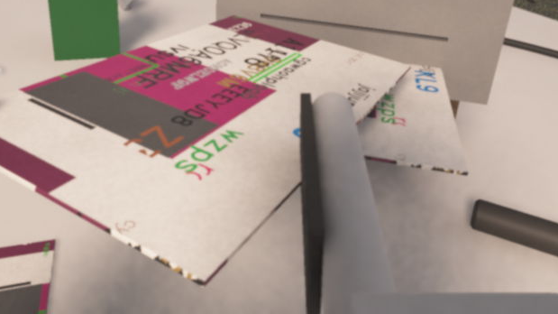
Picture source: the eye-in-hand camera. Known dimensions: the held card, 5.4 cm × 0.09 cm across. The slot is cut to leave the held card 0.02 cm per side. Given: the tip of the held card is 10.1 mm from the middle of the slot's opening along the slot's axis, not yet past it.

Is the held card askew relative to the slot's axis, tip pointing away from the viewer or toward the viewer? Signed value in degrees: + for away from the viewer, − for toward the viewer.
0
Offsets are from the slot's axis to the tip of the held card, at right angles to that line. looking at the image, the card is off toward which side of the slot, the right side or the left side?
the left side
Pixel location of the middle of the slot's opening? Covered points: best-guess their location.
[351, 27]
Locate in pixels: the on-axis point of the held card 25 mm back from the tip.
[269, 64]
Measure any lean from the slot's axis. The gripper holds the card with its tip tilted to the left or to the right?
The tip is tilted to the right.
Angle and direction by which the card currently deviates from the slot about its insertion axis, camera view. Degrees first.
2° clockwise
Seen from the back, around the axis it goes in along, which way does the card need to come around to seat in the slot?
Counterclockwise
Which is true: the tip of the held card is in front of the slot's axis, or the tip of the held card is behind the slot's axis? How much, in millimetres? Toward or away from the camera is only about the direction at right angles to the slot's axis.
2.7 mm behind
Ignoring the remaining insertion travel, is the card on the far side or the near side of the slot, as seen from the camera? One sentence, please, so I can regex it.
It is on the far side.
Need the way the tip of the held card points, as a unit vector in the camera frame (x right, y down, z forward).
[0.48, -0.26, 0.84]
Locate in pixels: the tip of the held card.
[315, 39]
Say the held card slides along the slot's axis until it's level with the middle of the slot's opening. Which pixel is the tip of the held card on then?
[319, 28]
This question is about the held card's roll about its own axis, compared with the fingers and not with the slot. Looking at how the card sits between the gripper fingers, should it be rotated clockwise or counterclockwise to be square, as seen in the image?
Counterclockwise
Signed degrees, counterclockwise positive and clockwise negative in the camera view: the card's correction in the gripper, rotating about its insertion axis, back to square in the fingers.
8°
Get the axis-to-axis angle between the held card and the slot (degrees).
19
